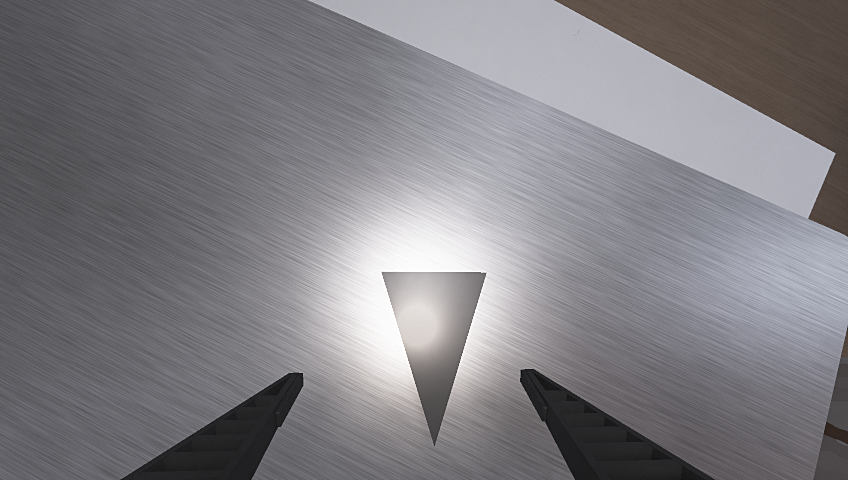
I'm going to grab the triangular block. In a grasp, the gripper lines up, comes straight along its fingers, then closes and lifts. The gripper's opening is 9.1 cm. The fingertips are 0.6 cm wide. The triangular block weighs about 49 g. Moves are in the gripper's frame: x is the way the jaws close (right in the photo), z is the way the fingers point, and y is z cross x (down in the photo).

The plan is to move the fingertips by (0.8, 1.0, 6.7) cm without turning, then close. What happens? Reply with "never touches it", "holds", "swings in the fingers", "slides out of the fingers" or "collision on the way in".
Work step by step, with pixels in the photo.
Open fingertips: (349, 337) and (500, 335)
Their height above the table: 0.9 cm
Way in: clear.
The fingers overlap it by 1.1 cm from their tips.
Width at the pads: 3.9 cm
Once gripped, the pads press on it about 20° from head-on.
Weight: about 49 g
Center of mass: (433, 326)
The pads can hold that.
Answer: holds
